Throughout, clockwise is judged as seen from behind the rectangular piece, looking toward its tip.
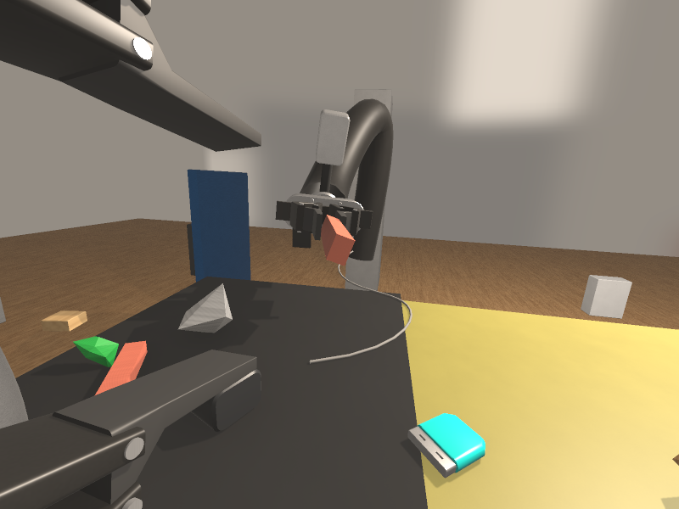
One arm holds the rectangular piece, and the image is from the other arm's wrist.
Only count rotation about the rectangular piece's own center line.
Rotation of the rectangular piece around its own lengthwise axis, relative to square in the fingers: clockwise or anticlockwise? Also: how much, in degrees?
Anticlockwise, 15 degrees
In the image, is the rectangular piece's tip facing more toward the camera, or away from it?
Toward
